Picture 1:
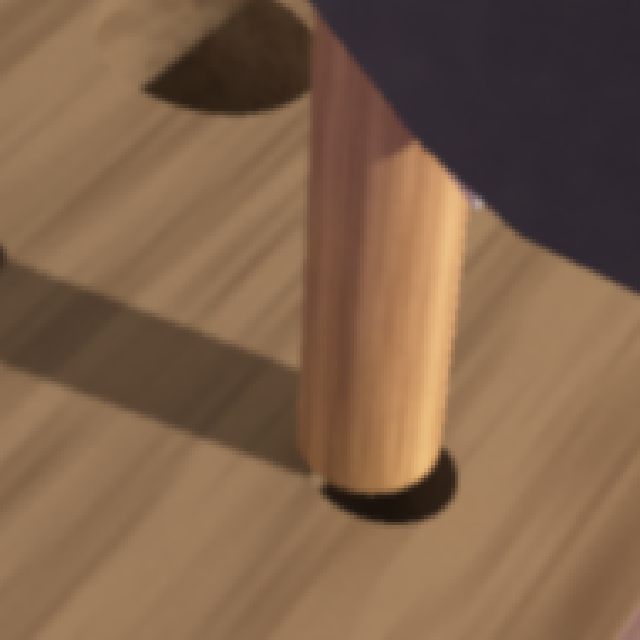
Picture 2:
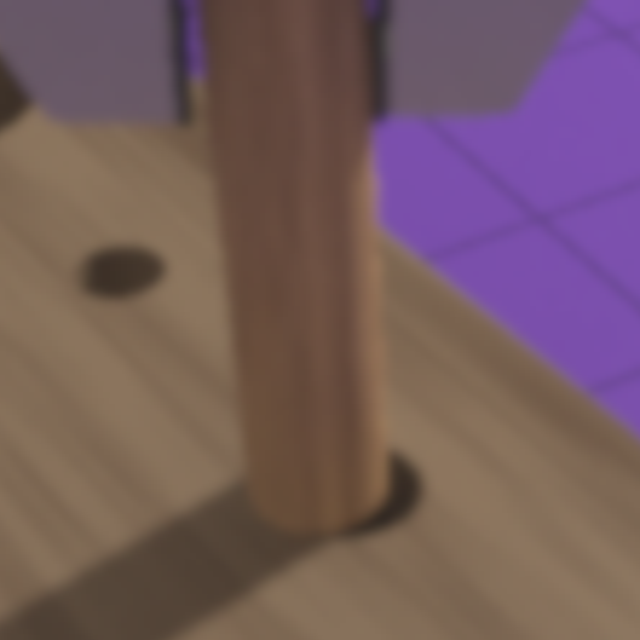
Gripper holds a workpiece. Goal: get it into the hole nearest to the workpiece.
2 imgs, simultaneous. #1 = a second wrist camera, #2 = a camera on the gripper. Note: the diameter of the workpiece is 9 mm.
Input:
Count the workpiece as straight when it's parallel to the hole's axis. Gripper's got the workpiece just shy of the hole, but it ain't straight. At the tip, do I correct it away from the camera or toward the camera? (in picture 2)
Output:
Toward
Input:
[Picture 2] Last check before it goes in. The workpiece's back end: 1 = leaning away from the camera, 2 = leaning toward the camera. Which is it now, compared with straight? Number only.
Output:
2
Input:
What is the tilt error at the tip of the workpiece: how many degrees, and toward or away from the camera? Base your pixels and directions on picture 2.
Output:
8° away from the camera
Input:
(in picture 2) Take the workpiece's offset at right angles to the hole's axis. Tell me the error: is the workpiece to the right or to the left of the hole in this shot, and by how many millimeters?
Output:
To the left, 2.0 millimeters
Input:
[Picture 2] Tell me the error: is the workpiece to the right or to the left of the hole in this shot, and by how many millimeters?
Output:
To the left, 2.0 millimeters
